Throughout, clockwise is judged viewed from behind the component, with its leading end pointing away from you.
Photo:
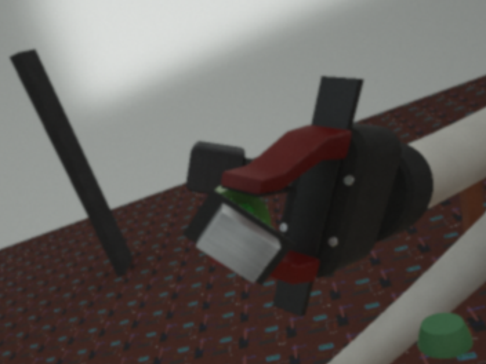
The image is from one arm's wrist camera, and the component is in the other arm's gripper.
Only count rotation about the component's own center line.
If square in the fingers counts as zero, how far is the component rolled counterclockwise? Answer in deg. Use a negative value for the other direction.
26
